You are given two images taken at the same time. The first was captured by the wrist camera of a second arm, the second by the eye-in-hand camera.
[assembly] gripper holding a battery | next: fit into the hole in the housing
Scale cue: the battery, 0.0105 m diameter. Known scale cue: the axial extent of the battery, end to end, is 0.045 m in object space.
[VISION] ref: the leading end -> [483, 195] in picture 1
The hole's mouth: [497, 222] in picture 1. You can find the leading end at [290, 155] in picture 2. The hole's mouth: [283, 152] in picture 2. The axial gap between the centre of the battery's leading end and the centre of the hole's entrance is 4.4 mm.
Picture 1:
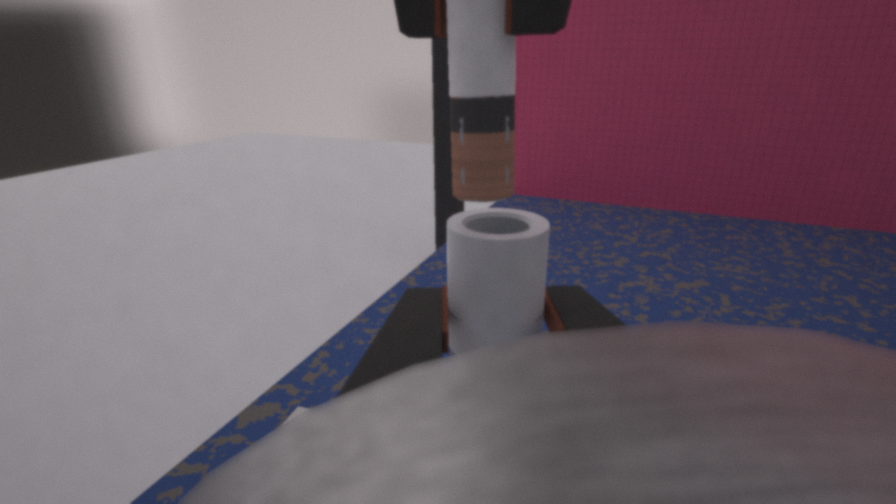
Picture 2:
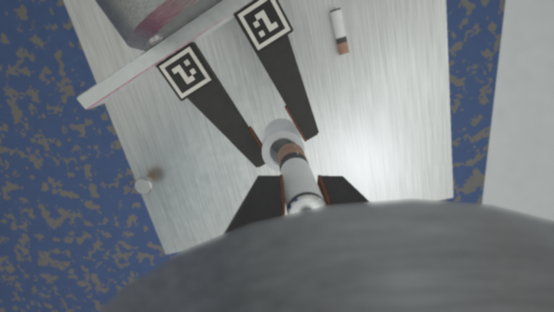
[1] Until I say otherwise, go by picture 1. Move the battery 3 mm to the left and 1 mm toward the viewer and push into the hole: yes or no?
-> No. That move goes the wrong way. Shift the battery 3 mm to the right and 1 mm toward the viewer. Then push it straight in.
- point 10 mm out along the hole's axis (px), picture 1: [499, 164]
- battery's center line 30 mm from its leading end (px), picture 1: [481, 2]
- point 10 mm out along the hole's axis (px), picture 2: [284, 160]
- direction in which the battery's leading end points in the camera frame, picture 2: [-0.06, -0.35, 0.94]
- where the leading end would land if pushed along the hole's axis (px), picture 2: [290, 151]
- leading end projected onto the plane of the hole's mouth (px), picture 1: [483, 220]
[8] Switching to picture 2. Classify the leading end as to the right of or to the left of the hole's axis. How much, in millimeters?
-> right, 3 mm
